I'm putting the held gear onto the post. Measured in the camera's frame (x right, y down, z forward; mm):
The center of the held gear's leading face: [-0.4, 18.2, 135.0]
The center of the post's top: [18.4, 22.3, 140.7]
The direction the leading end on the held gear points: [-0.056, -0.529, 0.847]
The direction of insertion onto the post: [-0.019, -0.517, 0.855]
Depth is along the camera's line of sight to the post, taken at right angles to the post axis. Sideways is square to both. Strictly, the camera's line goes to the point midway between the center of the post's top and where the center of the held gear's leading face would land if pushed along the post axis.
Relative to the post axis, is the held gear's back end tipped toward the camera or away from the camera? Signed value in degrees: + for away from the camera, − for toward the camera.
1
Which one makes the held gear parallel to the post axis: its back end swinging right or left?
Left
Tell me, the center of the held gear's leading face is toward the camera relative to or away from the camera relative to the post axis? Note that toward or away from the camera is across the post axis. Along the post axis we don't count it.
Toward
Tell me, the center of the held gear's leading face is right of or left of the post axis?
Left
